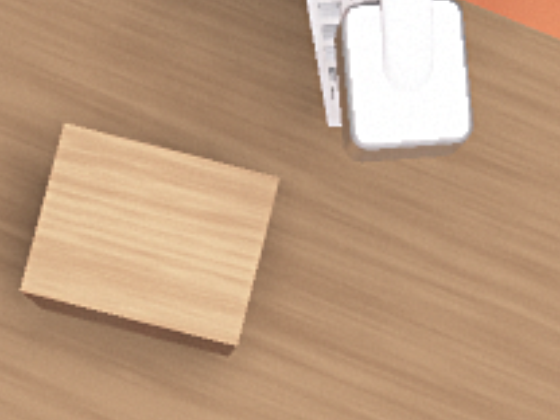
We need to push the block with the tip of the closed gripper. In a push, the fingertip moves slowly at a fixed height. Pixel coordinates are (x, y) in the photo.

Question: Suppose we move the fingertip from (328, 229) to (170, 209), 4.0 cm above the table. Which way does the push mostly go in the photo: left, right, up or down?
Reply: left

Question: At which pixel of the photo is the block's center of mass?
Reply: (152, 248)

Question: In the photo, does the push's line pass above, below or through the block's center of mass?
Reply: Above it

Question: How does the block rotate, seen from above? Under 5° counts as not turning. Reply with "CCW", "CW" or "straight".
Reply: CCW
